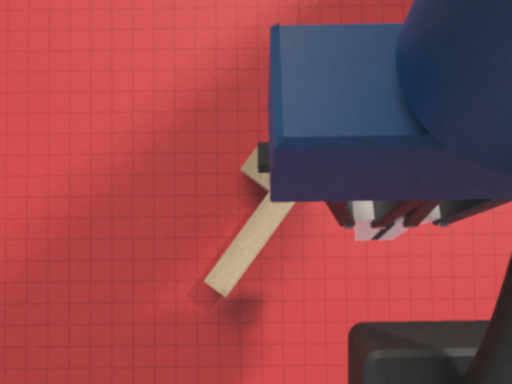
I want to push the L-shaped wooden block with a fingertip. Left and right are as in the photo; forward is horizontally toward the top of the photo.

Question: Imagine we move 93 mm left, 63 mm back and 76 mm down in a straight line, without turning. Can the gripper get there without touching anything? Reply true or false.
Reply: true
